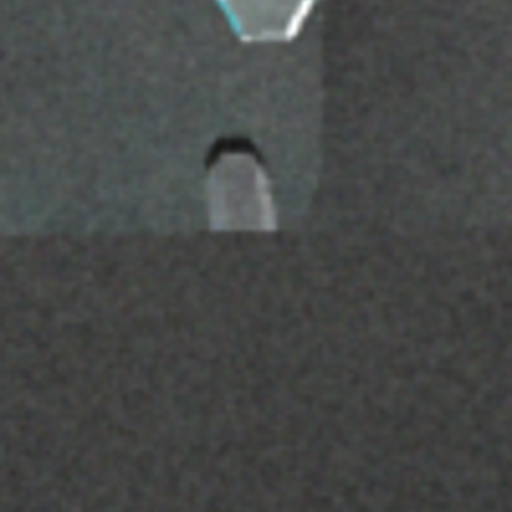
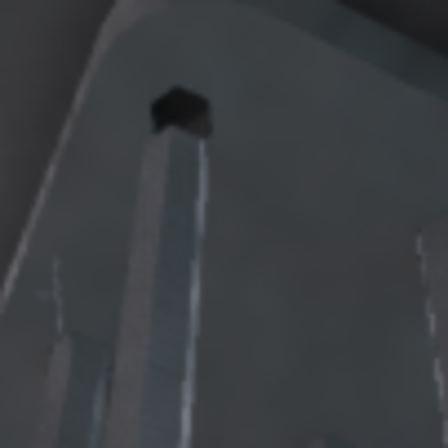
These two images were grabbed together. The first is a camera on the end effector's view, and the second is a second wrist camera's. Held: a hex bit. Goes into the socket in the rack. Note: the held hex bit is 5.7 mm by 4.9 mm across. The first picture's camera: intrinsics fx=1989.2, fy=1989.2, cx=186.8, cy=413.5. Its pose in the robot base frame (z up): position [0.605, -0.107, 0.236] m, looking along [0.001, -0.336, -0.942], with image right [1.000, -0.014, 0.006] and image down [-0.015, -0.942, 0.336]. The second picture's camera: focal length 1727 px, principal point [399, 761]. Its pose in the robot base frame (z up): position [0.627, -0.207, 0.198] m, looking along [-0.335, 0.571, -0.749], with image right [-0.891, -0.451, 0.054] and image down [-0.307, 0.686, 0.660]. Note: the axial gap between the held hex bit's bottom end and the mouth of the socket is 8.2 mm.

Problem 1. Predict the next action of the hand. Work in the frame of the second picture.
It's lined up and straight, so push it straight in.
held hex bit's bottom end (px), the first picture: [237, 179]
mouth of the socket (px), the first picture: [233, 161]
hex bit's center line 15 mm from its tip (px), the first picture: [241, 217]
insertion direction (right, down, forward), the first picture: [-0.01, -0.34, 0.94]
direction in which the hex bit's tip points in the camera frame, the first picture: [0.00, -0.33, 0.94]
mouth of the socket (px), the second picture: [181, 119]
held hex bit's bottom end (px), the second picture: [176, 156]
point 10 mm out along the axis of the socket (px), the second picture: [176, 164]
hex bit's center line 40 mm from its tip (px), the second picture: [152, 395]
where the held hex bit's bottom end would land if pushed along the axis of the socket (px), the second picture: [180, 119]
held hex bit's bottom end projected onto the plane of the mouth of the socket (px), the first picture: [234, 160]
